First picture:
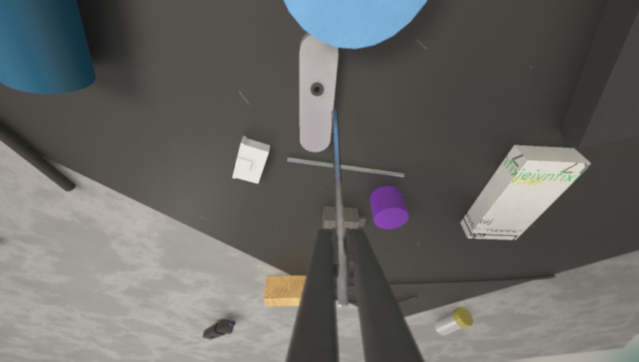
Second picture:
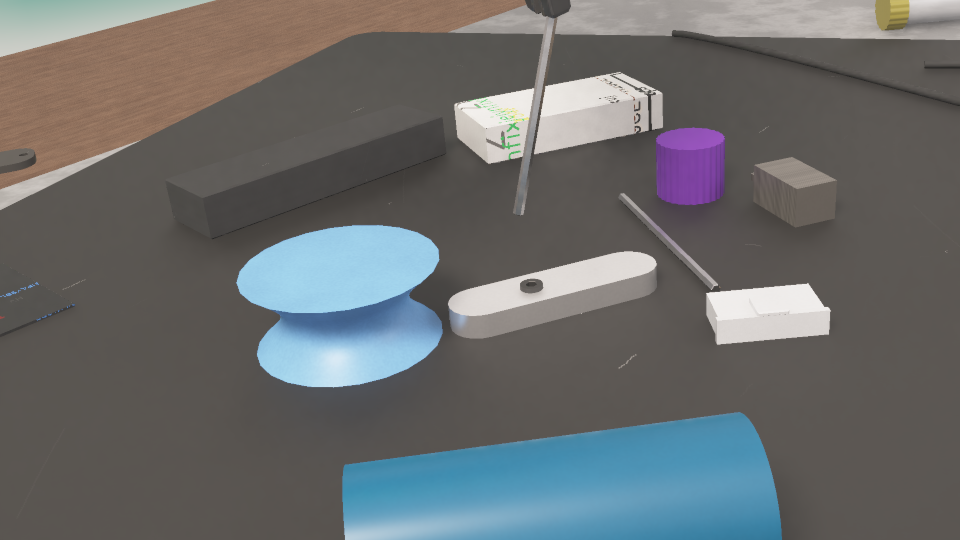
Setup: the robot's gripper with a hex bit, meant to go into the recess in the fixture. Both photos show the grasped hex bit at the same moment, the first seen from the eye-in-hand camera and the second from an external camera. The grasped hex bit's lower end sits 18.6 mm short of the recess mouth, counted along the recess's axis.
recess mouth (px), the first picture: (317,90)
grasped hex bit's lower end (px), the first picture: (334,111)
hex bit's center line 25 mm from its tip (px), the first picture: (336,156)
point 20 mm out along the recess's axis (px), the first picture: (316,110)
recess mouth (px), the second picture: (531,283)
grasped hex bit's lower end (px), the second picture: (518,214)
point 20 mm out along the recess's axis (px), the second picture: (526,219)
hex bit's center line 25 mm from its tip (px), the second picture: (532,128)
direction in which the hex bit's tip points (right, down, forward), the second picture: [-0.15, 0.93, 0.33]
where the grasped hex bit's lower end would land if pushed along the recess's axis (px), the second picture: (522,272)
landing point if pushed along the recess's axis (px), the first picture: (333,92)
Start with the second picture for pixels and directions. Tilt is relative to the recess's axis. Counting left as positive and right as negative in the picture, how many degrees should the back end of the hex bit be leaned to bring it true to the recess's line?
13.7°
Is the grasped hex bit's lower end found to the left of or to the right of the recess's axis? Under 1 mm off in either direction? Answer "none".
left
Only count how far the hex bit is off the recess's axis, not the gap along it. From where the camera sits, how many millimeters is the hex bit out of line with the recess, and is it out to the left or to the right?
2 mm, to the left
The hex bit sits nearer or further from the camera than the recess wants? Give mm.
Further, 8 mm.
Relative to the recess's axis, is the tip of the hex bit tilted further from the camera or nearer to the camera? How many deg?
6.3° nearer
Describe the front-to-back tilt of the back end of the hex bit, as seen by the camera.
Leaning away from the camera
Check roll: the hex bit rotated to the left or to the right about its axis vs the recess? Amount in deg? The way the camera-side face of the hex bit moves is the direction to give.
Can't tell exactly from this view: somewhere between 28.0° left and 10.0° right. A closer look or another angle would help.
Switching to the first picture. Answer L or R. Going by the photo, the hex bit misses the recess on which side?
R
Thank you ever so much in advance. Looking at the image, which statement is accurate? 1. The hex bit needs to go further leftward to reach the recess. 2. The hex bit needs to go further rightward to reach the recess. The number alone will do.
1
